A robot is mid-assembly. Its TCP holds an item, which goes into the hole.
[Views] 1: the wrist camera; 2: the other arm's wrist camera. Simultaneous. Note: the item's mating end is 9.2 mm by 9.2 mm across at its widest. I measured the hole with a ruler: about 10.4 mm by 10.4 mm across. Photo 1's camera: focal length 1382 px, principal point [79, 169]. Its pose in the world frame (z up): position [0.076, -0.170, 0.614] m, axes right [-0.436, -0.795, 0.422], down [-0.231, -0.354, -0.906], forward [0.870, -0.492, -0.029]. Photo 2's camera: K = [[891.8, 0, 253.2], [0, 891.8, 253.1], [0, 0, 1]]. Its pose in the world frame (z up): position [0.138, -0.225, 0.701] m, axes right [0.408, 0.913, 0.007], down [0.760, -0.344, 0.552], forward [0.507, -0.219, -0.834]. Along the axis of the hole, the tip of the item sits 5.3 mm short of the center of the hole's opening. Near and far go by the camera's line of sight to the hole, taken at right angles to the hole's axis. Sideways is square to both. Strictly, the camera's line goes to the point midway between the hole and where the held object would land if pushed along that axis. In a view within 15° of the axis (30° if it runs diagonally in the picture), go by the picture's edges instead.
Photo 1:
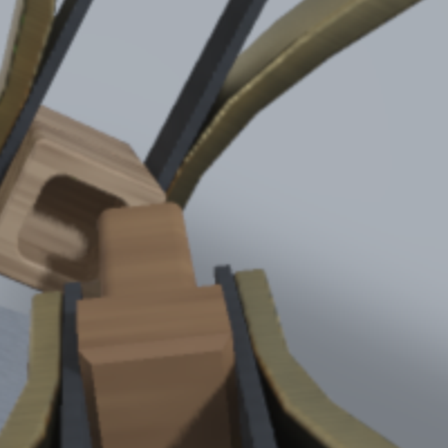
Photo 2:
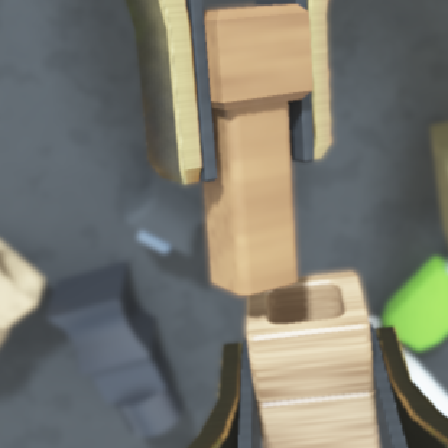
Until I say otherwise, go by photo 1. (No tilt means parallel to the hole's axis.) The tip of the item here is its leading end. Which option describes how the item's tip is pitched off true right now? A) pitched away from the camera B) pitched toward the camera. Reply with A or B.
B
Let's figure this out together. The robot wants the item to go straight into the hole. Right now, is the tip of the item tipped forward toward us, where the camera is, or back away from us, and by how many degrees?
Forward toward us, 3 degrees.
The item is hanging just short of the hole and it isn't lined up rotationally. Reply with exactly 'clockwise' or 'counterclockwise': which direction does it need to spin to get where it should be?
clockwise
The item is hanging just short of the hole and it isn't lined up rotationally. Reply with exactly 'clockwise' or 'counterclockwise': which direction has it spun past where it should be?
counterclockwise
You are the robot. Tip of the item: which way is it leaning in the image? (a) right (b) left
a
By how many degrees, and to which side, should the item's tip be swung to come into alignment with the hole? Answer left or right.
9 degrees, left
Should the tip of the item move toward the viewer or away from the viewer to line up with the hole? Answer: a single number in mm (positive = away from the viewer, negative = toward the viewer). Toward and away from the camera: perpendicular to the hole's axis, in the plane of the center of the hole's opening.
-3.2
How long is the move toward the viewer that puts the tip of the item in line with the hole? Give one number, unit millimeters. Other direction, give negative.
3.2
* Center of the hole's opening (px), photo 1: [73, 230]
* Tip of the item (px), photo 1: [143, 243]
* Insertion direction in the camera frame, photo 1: [-0.12, -0.24, 0.96]
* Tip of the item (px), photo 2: [254, 282]
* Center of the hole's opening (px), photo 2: [304, 301]
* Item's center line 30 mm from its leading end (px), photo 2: [237, 50]
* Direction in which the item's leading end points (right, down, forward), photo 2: [0.07, 0.96, 0.28]
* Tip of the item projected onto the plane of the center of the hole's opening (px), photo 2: [259, 317]
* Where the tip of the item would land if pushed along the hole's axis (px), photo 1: [135, 229]
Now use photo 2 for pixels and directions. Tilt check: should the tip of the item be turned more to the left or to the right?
right
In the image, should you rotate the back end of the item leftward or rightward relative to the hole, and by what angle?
Leftward, 3°
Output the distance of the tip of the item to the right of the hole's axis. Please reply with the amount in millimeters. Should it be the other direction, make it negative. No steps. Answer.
-6.4
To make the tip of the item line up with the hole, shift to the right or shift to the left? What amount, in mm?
Right, 6.4 mm
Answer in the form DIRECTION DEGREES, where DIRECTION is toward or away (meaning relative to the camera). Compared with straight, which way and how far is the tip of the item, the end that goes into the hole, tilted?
toward 9
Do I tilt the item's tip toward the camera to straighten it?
No.
